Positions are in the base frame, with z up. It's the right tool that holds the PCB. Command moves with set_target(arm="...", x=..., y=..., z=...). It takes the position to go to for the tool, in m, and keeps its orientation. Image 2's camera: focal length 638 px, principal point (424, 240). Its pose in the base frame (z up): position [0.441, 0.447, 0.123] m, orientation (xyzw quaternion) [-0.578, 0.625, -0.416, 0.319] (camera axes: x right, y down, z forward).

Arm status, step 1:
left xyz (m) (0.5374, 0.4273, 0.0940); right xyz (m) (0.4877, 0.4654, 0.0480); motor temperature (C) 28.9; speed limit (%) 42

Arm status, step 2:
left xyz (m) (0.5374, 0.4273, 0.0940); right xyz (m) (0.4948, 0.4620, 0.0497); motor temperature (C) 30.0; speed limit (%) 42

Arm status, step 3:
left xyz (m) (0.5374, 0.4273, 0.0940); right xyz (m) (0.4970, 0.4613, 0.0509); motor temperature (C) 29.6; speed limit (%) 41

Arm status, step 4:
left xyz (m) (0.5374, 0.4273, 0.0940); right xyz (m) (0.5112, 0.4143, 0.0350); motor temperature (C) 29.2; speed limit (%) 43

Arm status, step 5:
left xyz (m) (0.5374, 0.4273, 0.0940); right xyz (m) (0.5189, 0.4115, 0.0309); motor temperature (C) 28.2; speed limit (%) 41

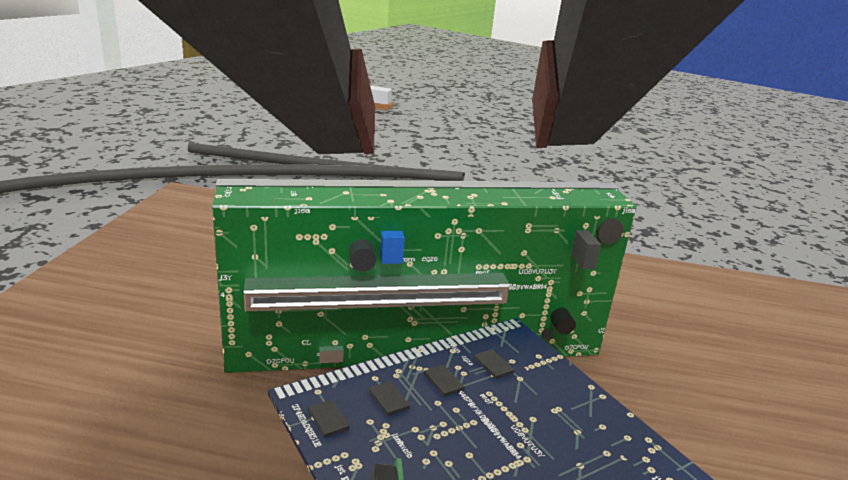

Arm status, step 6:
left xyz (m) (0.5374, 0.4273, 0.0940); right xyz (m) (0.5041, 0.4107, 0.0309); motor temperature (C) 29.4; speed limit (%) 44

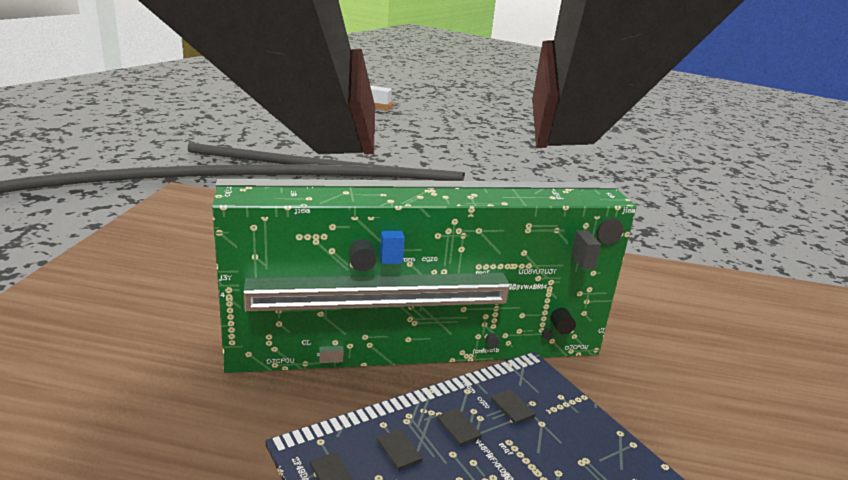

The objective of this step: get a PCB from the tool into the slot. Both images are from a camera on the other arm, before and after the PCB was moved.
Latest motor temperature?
29.4 C
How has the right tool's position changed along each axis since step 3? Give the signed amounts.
(0.0071, -0.0506, -0.0200)
